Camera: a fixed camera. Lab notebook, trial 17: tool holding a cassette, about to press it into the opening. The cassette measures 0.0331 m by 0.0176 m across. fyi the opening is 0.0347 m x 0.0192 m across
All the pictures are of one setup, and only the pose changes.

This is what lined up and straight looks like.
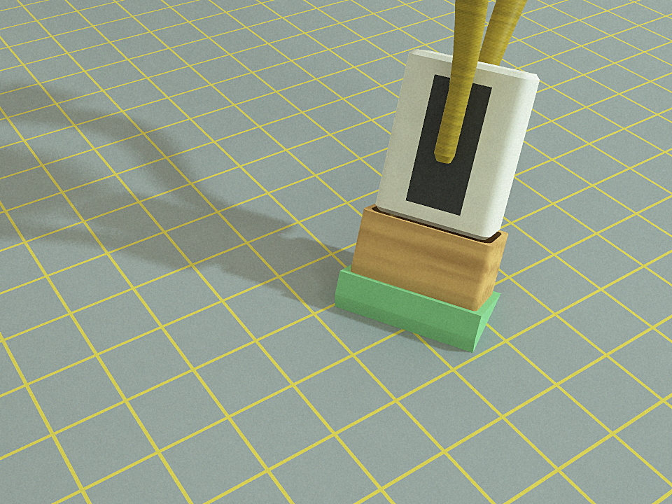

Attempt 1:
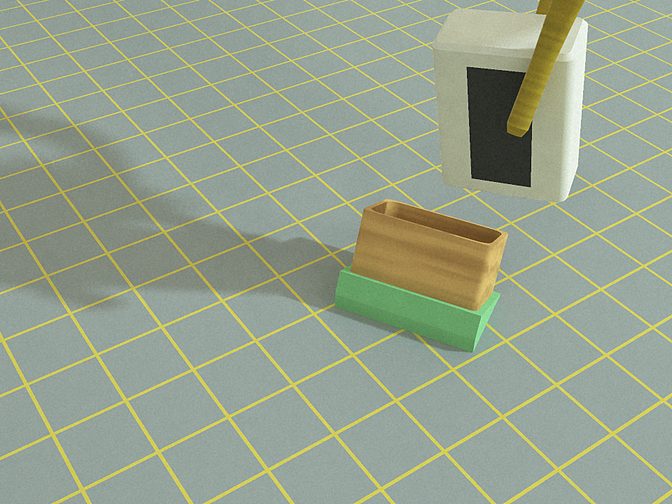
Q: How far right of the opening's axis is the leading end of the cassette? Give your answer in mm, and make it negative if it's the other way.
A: +16.0

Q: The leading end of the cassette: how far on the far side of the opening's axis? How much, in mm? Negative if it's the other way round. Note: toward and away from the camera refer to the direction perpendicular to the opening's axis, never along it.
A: -2.9

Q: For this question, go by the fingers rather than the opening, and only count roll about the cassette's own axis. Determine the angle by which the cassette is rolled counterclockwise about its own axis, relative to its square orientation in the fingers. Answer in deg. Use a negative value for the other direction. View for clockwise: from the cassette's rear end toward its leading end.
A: -16

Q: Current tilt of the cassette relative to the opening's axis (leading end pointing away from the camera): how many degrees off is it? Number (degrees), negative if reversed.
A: +33
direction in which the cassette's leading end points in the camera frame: [0.15, 0.69, 0.71]

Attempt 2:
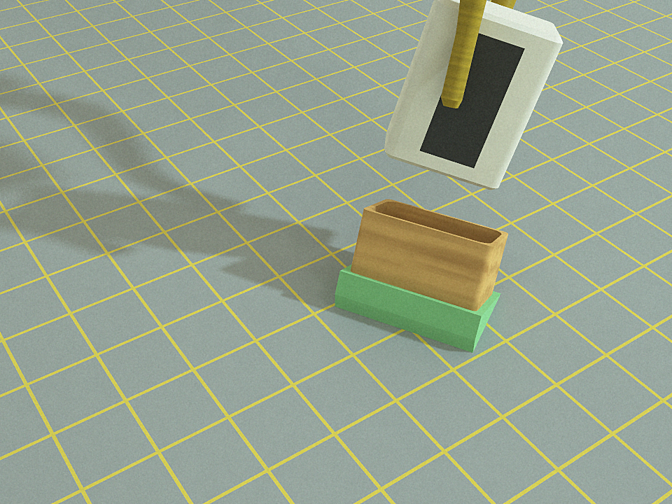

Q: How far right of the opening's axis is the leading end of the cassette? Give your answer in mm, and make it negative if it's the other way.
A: -3.0

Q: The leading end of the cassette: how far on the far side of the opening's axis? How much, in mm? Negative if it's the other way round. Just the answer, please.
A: +5.2

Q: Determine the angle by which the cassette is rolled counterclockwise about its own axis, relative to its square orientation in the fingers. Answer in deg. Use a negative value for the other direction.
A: +21

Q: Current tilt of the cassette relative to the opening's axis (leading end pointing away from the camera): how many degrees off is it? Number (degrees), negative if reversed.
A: +12
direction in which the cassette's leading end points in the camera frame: [-0.29, 0.82, 0.49]

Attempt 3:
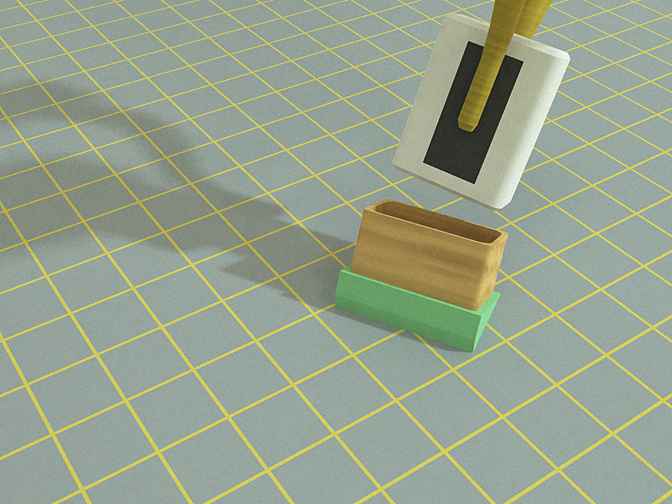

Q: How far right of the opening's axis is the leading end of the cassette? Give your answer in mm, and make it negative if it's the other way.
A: +1.3

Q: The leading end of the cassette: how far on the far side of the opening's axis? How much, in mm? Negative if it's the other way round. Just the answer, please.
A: +6.1

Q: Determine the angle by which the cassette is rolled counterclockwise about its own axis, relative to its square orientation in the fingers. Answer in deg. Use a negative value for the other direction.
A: 0

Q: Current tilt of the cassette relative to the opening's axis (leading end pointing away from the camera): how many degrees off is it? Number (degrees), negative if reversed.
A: +3
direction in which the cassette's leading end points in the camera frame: [-0.31, 0.89, 0.34]

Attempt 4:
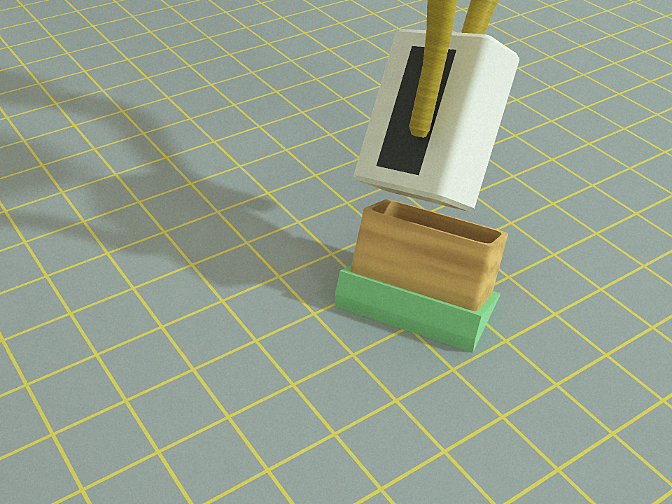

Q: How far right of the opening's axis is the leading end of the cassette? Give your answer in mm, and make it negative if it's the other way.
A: -8.5

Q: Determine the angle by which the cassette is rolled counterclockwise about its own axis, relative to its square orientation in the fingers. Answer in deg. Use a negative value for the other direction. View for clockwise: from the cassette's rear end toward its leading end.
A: -25

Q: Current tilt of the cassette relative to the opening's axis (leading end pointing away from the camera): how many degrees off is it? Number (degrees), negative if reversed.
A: -14
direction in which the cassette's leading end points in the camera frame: [-0.28, 0.96, 0.04]

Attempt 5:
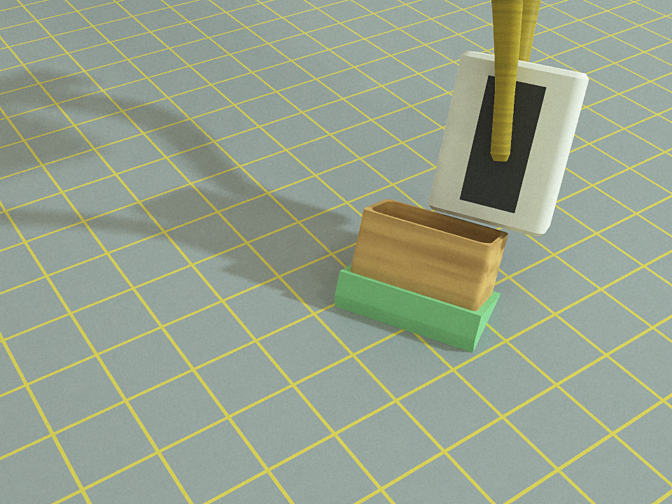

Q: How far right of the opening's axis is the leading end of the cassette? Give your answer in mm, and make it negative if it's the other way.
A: +13.7

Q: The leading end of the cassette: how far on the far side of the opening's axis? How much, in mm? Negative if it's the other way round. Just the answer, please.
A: +7.3

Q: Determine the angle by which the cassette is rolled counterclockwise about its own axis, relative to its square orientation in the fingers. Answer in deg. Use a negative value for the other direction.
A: -2

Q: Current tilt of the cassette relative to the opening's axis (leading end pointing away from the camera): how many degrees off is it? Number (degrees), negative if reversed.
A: 0
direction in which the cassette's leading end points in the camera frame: [-0.18, 0.94, 0.28]

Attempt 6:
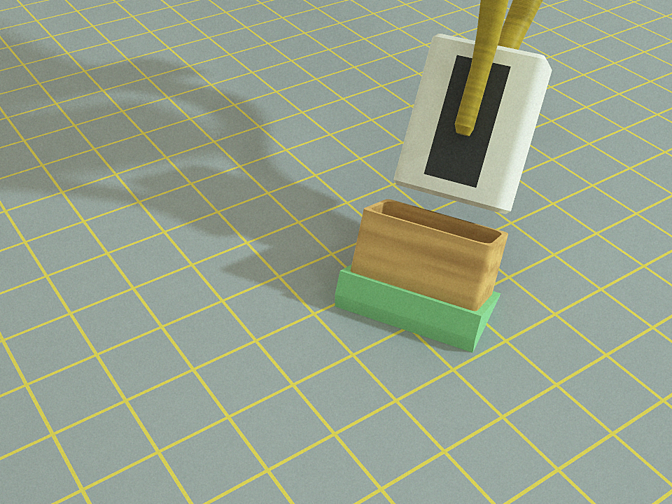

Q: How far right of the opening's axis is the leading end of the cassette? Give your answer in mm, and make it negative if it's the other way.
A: +2.5

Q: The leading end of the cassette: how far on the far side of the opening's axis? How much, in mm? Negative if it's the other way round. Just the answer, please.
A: +11.9

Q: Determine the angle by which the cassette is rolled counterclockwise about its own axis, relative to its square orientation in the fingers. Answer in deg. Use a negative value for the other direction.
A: 0

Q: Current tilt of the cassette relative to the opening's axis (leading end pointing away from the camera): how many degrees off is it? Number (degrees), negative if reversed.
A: -10
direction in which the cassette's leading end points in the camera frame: [-0.26, 0.96, 0.11]

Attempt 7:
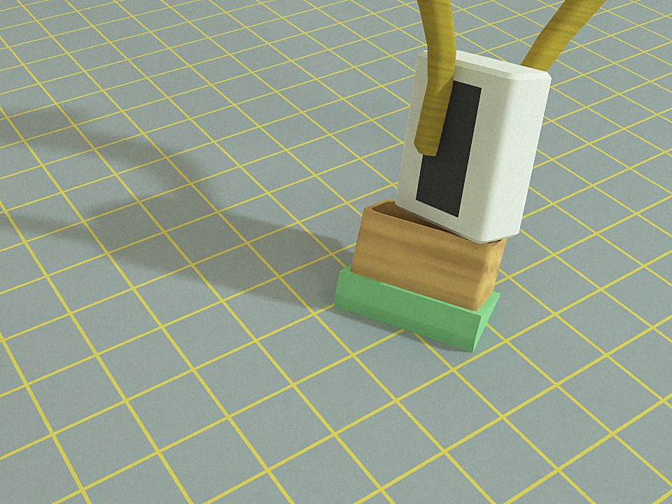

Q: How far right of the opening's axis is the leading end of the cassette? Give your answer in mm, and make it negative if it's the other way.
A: +4.8

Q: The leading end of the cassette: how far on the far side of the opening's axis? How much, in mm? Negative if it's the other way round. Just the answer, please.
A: -0.5

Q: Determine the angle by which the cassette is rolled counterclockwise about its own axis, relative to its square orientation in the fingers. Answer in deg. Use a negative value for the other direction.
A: +15

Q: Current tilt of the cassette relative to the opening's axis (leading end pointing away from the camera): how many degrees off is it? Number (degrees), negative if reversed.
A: +6
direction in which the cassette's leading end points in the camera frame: [-0.12, 0.92, 0.37]
